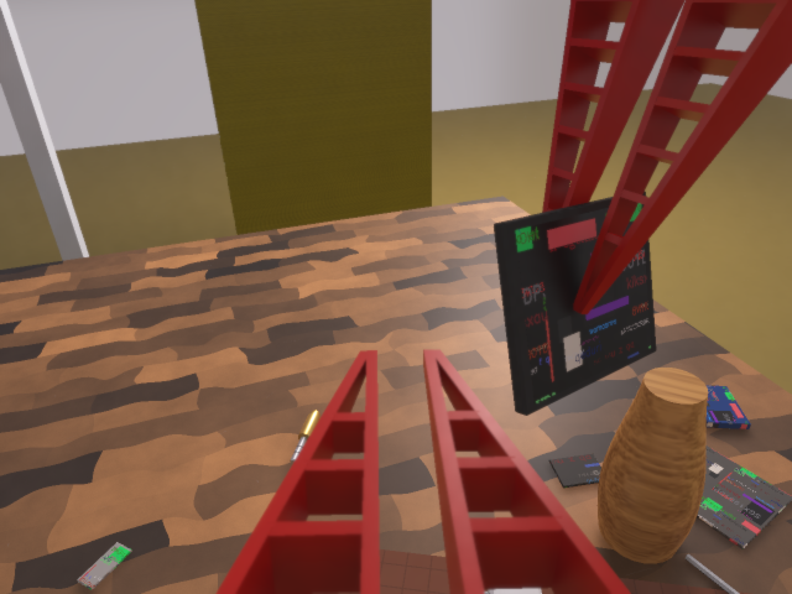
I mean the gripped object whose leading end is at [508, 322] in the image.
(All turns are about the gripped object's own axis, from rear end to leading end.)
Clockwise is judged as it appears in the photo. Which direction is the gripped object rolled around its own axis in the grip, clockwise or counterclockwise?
Counterclockwise
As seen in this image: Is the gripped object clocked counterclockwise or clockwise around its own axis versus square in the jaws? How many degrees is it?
19 deg counterclockwise
